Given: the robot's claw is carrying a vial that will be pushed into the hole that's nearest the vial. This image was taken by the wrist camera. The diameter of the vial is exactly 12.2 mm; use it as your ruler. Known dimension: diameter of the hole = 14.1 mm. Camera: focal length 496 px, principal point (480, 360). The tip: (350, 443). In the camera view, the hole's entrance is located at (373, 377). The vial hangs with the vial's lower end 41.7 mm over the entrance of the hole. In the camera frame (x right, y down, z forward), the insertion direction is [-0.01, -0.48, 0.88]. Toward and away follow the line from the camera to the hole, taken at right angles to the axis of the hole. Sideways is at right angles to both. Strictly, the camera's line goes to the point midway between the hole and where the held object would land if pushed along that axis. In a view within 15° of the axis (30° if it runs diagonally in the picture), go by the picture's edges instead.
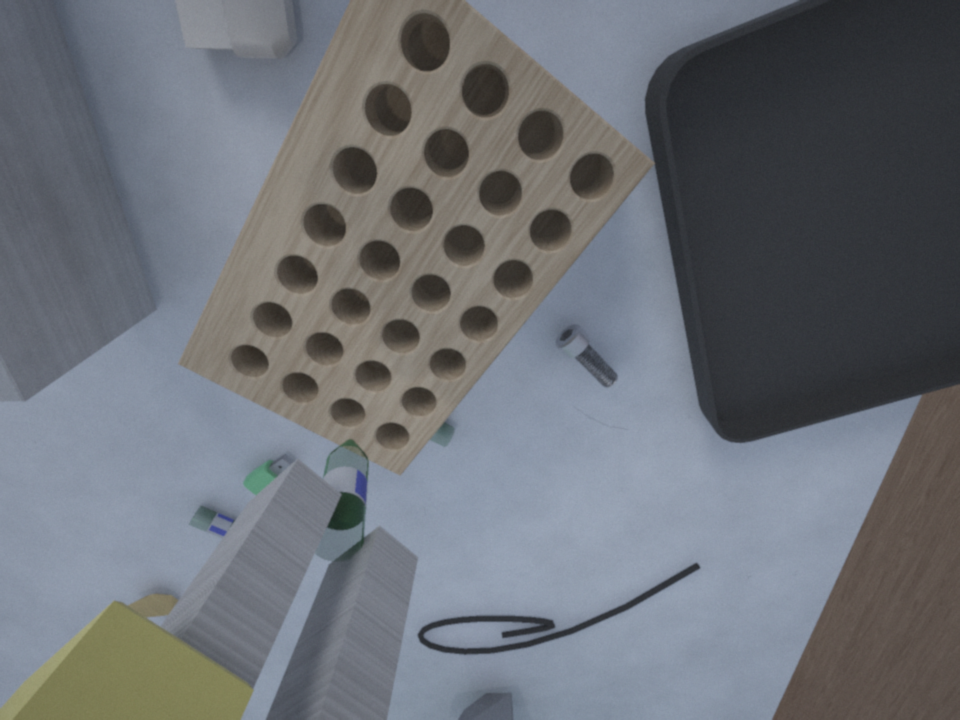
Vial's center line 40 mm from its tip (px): (338, 533)
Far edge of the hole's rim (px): (368, 391)
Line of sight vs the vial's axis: 32.5°
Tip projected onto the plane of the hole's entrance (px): (373, 375)
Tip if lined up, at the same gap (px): (349, 444)

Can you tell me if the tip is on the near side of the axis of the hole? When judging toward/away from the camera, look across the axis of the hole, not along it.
Yes

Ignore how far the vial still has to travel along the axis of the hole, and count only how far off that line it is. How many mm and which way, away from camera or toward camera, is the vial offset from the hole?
0.8 mm toward the camera.

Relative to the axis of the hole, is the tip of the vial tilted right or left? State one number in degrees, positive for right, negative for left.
-6.2

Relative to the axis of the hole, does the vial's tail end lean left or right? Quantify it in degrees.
Right, 6.2°

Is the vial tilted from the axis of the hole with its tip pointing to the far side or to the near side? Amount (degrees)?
Far side, 8.2°
